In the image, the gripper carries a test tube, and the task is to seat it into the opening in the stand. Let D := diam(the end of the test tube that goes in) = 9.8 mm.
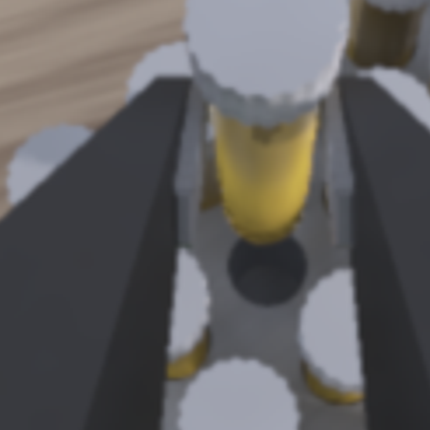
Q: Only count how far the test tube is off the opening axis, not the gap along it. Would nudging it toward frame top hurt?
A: Yes
